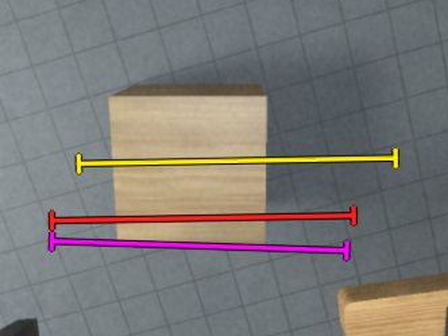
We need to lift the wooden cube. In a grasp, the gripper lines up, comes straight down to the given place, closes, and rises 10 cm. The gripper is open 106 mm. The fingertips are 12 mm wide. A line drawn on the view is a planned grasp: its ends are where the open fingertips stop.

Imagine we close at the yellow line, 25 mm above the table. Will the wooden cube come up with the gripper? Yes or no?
Yes
